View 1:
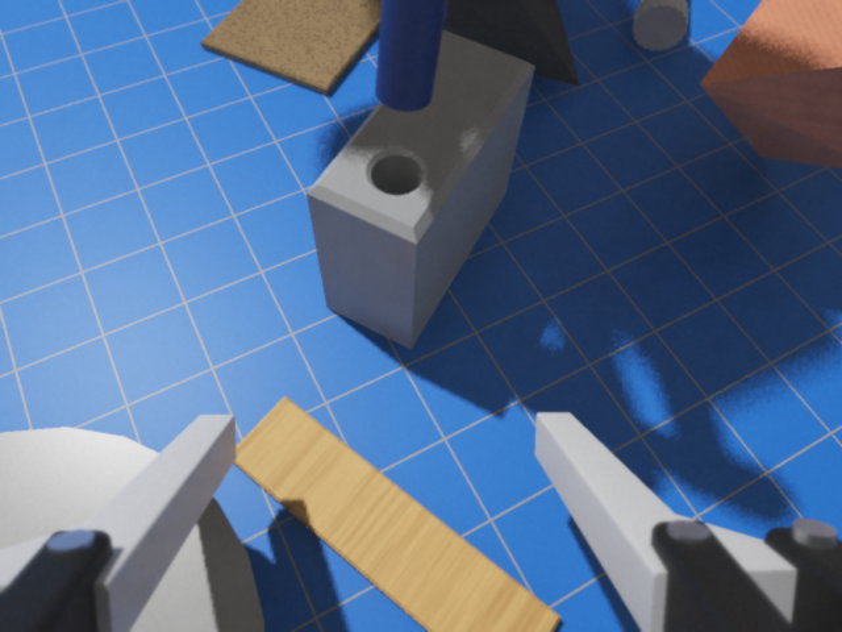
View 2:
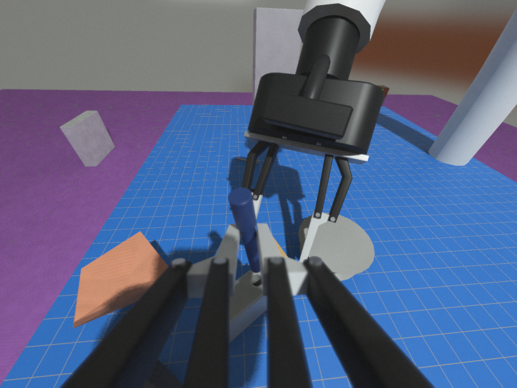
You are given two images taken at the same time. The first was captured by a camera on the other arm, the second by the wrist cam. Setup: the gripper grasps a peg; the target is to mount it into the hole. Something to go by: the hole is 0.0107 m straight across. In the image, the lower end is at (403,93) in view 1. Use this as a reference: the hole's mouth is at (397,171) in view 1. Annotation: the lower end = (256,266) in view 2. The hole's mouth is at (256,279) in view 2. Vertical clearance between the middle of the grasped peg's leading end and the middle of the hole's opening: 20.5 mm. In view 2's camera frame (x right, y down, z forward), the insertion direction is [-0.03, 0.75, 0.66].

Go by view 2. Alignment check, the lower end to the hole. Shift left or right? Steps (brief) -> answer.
Lower end at (256,266), hole at (256,279)
Gap along the axis ≈ 20.5 mm
Pushed straight in, it lands at (255,278)
Its miss has a component of 0.9 px left
Scale that way ≈ 1.13 px/mm
Offset = 0.9 / 1.13 = 0.8 mm
Answer: Right

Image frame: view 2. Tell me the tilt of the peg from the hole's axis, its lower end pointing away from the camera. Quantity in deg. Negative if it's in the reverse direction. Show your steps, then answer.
Lower end at (256,266)
50 mm back along its center line: (248,233)
If it were straight, that would be at (258,228)
The difference has a component of 5.1 px towards the camera
At about 1.25 px/mm, that's 5.1 / 1.25 = 4.1 mm
Its back end leans asin(4.1 / 50) = 5° that way, so its lower end points away from the camera
Answer: 5

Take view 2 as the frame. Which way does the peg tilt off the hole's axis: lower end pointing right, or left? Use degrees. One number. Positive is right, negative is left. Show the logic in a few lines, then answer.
Lower end at (256,266)
50 mm back along its center line: (248,233)
If it were straight, that would be at (258,228)
The difference has a component of 9.6 px left
At about 1.56 px/mm, that's 9.6 / 1.56 = 6.2 mm
Its back end leans asin(6.2 / 50) = 7° that way, so its lower end points right
Answer: 7
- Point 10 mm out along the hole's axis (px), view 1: (397,135)
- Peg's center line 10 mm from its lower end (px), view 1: (409,40)
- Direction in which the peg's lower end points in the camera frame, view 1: [-0.12, 0.58, 0.80]
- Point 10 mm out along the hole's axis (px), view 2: (256,274)
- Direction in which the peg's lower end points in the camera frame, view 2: [0.09, 0.69, 0.71]
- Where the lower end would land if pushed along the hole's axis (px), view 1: (402,173)
